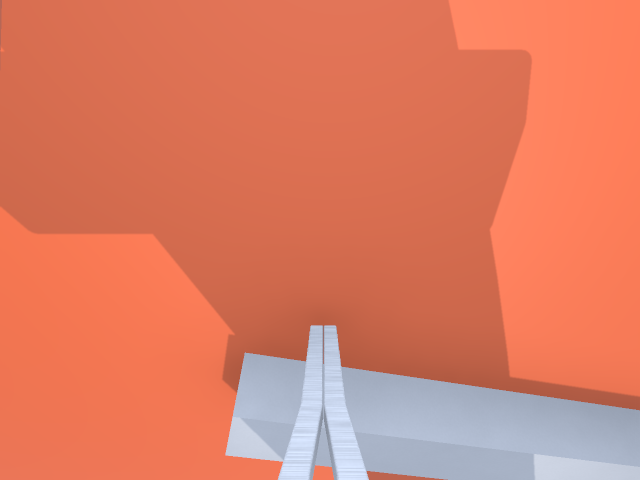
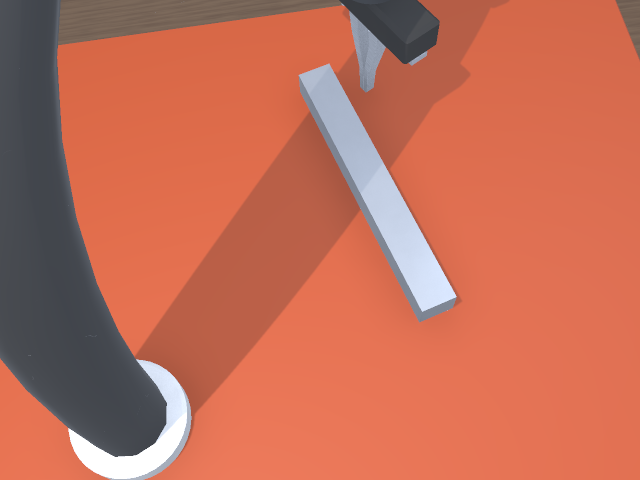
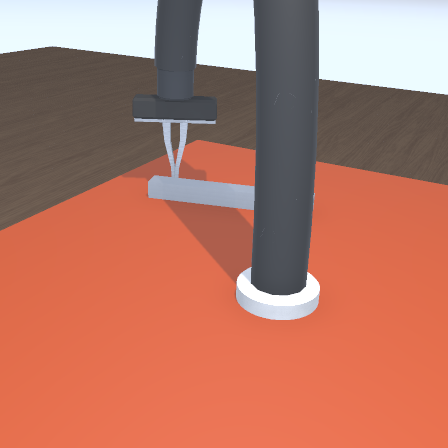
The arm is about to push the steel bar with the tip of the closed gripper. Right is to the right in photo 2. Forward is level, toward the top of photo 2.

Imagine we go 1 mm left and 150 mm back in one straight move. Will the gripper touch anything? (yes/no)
yes
